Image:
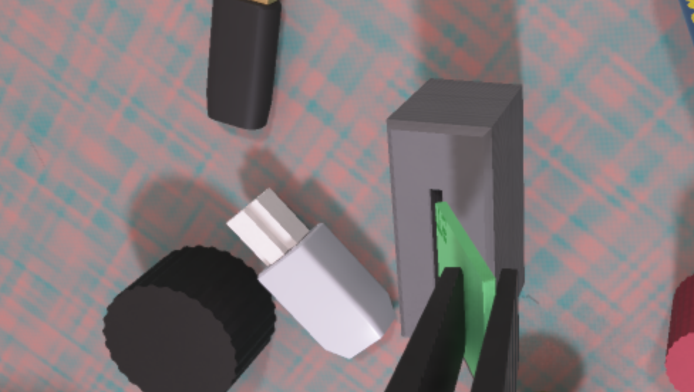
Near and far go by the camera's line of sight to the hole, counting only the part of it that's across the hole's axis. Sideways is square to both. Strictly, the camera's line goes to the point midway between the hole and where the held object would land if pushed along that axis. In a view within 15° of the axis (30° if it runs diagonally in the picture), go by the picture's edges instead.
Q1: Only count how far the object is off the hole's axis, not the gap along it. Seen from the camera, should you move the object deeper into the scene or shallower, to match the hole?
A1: Deeper

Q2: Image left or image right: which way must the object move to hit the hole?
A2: Image left

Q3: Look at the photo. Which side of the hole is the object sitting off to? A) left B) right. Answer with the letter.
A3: B

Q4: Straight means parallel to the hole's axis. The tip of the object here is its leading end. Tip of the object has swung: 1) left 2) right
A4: 1

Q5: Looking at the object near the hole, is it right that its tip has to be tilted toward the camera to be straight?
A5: Yes

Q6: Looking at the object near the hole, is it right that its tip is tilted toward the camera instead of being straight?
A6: No
